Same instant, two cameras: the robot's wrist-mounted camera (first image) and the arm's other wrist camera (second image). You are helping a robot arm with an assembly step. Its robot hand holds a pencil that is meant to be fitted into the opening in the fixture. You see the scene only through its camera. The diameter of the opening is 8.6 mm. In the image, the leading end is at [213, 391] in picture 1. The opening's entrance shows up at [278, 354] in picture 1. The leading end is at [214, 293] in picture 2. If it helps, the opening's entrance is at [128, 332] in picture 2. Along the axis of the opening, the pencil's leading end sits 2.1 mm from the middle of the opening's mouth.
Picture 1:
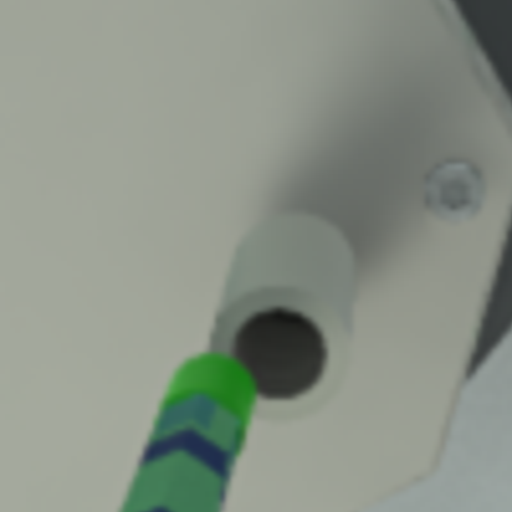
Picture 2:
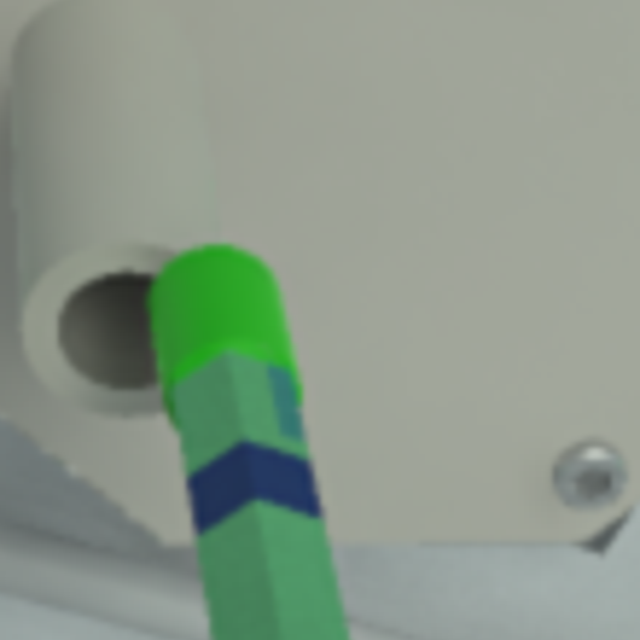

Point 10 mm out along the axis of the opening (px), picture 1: [273, 386]
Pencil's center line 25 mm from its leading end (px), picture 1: [179, 489]
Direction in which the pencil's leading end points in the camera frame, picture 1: [0.19, -0.35, 0.92]
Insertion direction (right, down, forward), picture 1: [0.15, -0.32, 0.93]
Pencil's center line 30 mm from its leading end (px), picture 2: [272, 600]
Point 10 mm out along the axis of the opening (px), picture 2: [137, 430]
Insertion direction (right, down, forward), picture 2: [-0.18, -0.72, 0.67]
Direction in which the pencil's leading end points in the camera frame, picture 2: [-0.21, -0.69, 0.69]
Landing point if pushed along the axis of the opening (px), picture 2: [211, 274]
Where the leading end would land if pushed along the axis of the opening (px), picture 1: [214, 384]
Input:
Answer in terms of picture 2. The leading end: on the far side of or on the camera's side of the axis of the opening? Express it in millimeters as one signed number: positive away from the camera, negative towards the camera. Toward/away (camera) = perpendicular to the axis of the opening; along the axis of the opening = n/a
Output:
-4
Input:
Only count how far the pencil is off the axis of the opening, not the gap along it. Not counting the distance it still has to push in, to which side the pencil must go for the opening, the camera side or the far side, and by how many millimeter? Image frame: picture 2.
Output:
To the far side, 4 mm.
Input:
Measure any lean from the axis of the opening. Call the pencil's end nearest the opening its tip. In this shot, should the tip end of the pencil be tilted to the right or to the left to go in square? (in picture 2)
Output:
It should be tilted to the right.
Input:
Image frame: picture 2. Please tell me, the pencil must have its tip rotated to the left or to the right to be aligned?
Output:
To the right.
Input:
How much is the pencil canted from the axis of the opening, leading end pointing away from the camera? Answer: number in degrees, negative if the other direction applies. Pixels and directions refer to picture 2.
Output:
+2
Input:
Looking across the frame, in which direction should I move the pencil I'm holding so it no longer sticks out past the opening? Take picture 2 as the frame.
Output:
To the left.
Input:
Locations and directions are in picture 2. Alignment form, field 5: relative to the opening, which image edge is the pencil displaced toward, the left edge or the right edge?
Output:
Right edge
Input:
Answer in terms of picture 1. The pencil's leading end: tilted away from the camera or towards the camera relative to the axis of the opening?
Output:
Towards
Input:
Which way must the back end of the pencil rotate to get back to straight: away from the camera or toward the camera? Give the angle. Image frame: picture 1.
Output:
Toward the camera, 2°
